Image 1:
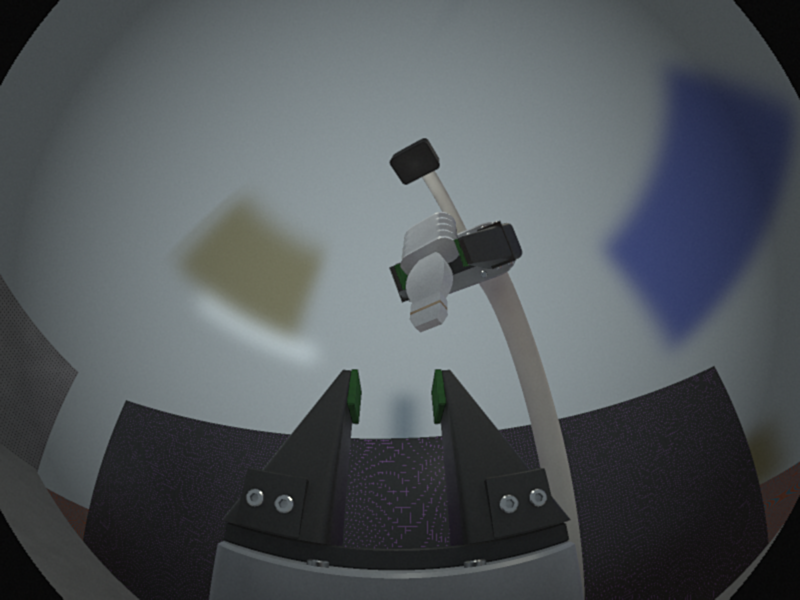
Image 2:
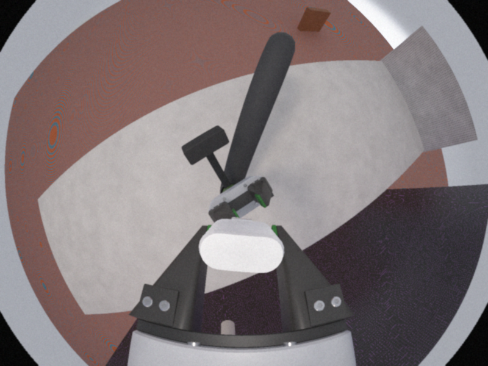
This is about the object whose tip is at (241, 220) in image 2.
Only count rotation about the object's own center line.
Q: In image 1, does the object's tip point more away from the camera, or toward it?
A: Toward
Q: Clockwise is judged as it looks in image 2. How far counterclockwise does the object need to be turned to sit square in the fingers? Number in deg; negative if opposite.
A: 5
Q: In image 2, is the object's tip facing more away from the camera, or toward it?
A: Away
